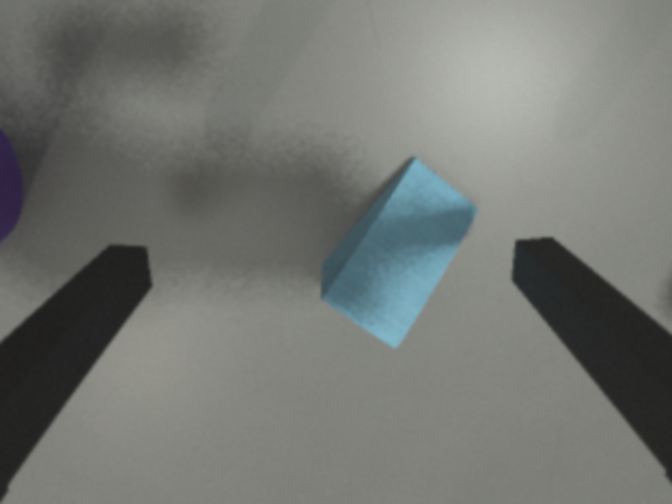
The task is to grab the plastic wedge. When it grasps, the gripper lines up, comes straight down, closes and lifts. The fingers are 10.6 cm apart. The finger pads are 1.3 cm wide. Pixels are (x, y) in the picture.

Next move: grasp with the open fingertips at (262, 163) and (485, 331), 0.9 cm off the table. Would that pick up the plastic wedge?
Yes.
